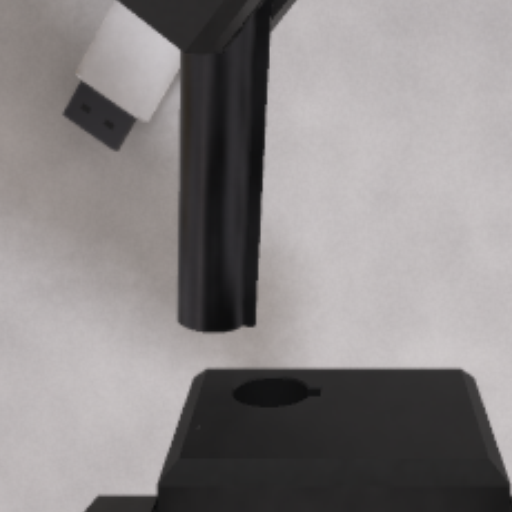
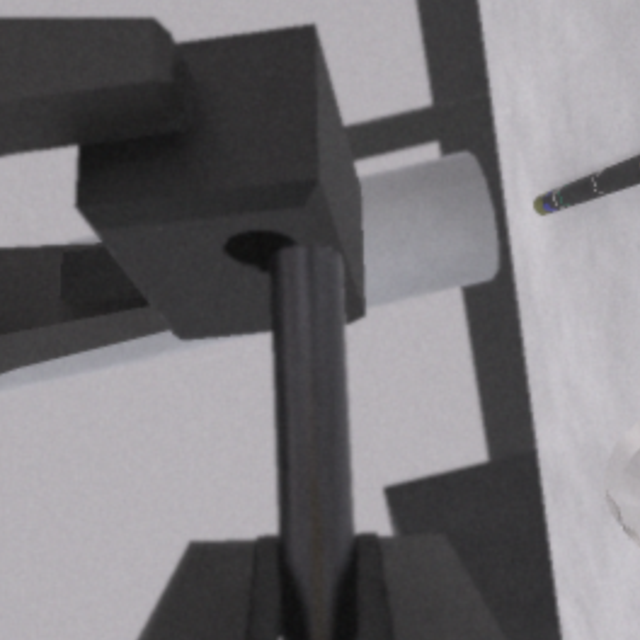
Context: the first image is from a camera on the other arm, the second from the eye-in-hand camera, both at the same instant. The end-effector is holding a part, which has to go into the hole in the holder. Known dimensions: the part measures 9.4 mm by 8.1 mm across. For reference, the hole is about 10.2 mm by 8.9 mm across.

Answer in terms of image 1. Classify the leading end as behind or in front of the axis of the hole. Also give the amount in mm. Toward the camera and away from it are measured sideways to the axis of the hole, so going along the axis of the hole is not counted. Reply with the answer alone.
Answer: behind, 8 mm
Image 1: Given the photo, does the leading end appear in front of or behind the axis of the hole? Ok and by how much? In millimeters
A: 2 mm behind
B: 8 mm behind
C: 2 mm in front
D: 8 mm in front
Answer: B
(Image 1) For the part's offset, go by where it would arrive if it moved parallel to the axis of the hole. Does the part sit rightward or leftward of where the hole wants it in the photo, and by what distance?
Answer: Leftward, 7 mm
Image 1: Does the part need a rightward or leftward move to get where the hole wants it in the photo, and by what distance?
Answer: Rightward, 7 mm
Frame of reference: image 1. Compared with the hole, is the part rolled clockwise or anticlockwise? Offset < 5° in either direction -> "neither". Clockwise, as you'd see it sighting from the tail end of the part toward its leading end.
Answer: neither
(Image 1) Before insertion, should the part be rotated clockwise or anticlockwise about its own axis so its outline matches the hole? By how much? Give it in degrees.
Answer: clockwise, 2°
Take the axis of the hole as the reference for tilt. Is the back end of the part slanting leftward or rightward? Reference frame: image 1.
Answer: It slants rightward.
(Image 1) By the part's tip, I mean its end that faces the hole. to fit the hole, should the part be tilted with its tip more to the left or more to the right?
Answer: right
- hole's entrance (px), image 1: (271, 391)
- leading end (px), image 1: (210, 321)
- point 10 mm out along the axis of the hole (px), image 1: (268, 309)
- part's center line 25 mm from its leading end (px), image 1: (217, 104)
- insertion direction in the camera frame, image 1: [0.00, 0.90, 0.44]
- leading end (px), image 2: (305, 259)
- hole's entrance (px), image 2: (261, 249)
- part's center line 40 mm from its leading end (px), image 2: (319, 620)
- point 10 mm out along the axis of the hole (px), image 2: (261, 325)
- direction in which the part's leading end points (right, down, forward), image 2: [-0.04, -0.98, 0.20]
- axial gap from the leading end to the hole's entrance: 6 mm
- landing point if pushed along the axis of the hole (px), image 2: (304, 211)
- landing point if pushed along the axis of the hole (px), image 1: (213, 368)
